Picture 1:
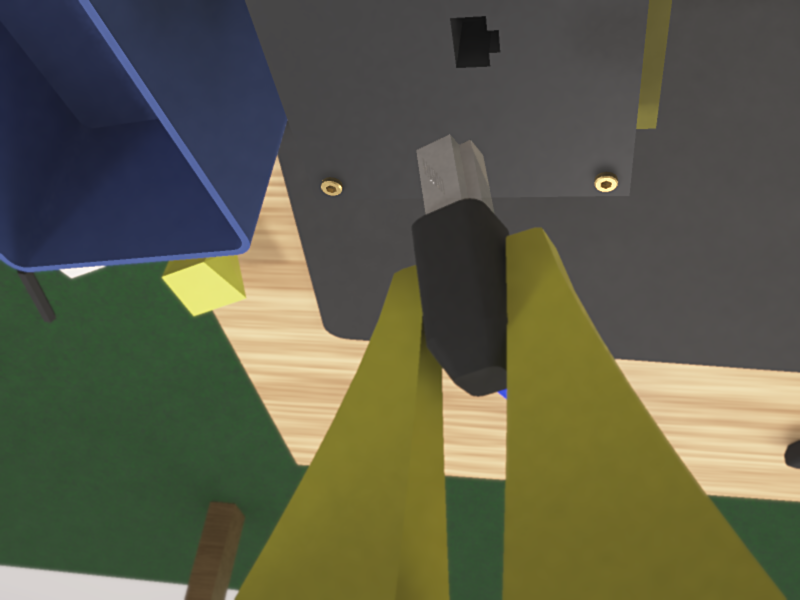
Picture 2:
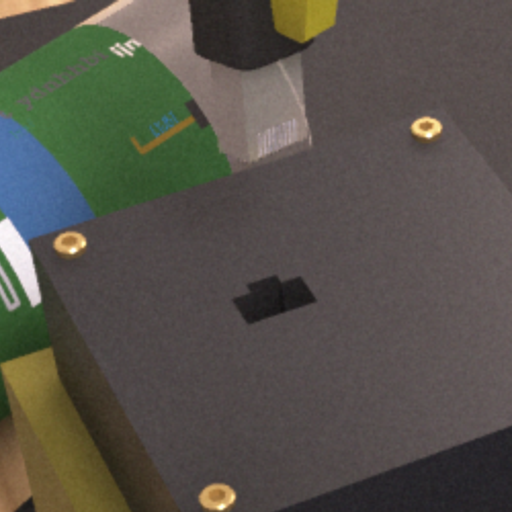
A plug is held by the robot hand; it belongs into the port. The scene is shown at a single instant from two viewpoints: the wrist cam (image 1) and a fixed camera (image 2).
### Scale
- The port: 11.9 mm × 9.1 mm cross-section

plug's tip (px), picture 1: [448, 159]
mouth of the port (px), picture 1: [470, 42]
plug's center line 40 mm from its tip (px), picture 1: [483, 363]
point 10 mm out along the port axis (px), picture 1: [466, 76]
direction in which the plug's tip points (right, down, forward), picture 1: [-0.09, -0.85, 0.51]
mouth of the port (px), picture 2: [274, 300]
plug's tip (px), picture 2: [263, 145]
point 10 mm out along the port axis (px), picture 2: [268, 251]
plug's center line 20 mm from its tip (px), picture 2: [251, 15]
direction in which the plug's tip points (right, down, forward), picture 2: [0.04, 0.82, 0.57]
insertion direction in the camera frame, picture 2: [0.04, 0.66, 0.75]
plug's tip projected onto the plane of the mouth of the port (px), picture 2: [282, 304]
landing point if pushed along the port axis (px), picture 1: [463, 46]

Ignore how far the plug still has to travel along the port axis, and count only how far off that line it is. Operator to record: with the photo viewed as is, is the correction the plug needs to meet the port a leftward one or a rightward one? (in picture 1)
Rightward

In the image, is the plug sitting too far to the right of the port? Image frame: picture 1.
No

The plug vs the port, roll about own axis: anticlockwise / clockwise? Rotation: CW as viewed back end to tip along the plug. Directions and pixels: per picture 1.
anticlockwise

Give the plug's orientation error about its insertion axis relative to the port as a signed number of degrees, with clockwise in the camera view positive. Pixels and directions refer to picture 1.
-21°

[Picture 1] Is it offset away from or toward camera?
Away

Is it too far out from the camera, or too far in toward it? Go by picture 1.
Too far out from the camera, 1 mm.

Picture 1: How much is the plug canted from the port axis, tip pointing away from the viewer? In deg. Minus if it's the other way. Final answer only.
-3

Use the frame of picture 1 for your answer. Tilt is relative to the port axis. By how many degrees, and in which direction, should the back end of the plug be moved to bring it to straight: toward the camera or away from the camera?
3°, toward the camera

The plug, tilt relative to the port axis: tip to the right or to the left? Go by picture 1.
left

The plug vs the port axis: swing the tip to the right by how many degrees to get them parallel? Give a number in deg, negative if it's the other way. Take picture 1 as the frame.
13
